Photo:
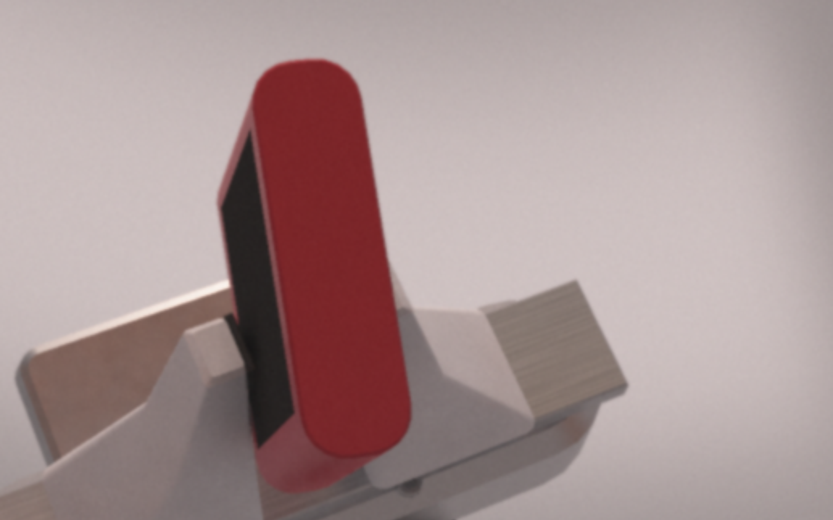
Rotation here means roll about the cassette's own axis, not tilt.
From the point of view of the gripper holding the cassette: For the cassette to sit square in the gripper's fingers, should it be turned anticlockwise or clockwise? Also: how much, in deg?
clockwise, 13°
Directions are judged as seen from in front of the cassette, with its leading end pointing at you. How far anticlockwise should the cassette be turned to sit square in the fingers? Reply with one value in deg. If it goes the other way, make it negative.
13
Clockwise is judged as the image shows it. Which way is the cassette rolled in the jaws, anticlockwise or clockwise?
clockwise
